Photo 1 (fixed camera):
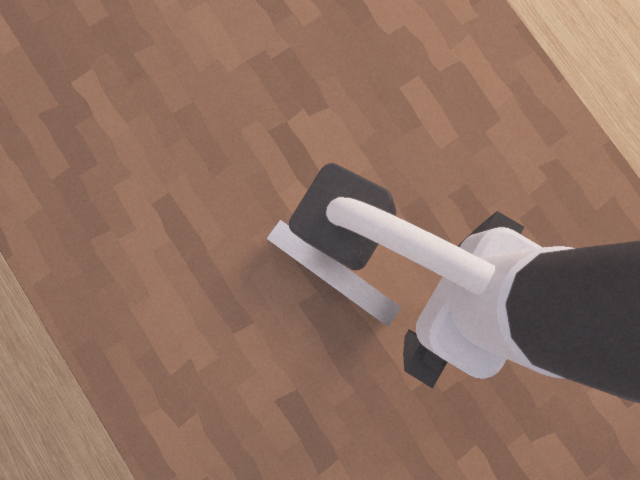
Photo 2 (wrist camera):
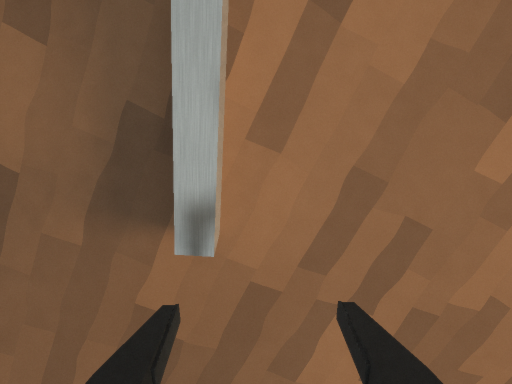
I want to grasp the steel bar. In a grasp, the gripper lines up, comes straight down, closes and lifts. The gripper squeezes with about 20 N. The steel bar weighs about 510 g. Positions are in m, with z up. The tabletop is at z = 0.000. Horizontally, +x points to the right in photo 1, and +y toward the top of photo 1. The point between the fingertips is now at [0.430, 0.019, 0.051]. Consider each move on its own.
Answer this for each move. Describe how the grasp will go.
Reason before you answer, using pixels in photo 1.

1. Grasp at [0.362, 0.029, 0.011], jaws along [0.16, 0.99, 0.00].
Open fingertips: [339, 320] and [352, 242]
Their height above the table: 0.011 m
Way in: clear.
The fingers overlap it by 0.015 m from their tips.
Width at the pads: 0.026 m
Once gripped, the pads press on it about 20° from head-on.
Weight: about 510 g
Center of mass: [333, 273], 0.014 m horizontally from the middle of where it's gripped
That's more twist than the pads can resist.
Answer: It swings in the fingers, since they grip too far from its center of mass.

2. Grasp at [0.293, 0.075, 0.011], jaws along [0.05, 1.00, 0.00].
Open fingertips: [265, 266] and [269, 190]
Their height above the table: 0.011 m
Way in: clear.
The fingers overlap it by 0.016 m from their tips.
They only catch its edge, so the first finger pushes it aside.
Answer: A finger catches its edge, and pushes it aside.

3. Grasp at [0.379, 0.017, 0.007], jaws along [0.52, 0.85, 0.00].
Open fingertips: [344, 327] and [384, 261]
Their height above the table: 0.007 m
Way in: clear.
The fingers overlap it by 0.020 m from their tips.
Width at the pads: 0.019 m
Once gripped, the pads press on it head-on.
Weight: about 510 g
Center of mass: [333, 273], 0.033 m horizontally from the middle of where it's gripped
The pads can hold that.
Answer: It's held firmly, and lifts cleanly.
